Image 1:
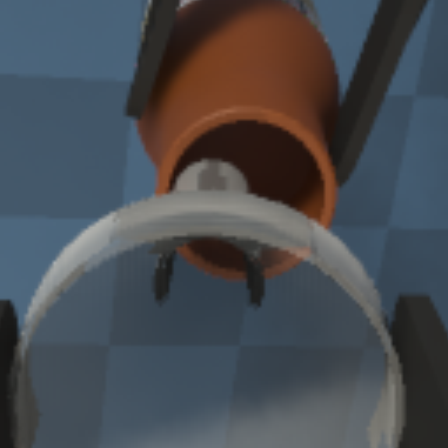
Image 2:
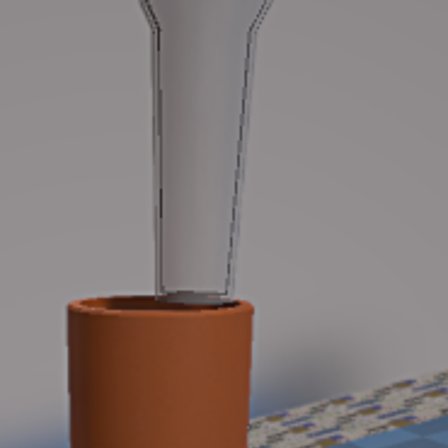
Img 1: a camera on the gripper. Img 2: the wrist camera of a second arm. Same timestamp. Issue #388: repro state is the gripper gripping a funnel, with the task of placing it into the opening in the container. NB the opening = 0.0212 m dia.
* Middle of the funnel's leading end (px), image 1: x=211, y=197

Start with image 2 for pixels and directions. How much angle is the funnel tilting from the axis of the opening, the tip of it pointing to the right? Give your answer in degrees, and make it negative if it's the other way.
-1

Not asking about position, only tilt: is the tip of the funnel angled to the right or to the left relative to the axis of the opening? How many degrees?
1° left
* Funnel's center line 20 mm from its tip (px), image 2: x=200, y=132
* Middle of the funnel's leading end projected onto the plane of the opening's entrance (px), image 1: x=211, y=196
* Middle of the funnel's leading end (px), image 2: x=194, y=300
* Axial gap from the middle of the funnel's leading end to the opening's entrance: 0.2 mm
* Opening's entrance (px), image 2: x=159, y=302

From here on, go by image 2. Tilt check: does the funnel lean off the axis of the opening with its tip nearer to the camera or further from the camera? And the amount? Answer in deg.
0°

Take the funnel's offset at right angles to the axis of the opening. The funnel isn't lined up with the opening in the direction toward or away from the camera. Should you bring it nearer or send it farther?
Nearer

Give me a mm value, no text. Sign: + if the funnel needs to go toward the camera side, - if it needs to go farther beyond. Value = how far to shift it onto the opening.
1.5
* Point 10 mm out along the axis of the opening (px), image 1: x=248, y=222
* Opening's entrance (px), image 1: x=246, y=197
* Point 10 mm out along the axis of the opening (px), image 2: x=160, y=220
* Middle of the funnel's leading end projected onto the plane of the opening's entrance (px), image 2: x=194, y=302
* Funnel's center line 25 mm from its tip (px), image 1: x=209, y=265

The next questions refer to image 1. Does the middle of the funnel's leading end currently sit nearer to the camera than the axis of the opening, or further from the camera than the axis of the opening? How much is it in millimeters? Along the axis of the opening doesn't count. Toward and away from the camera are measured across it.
0.5 mm nearer
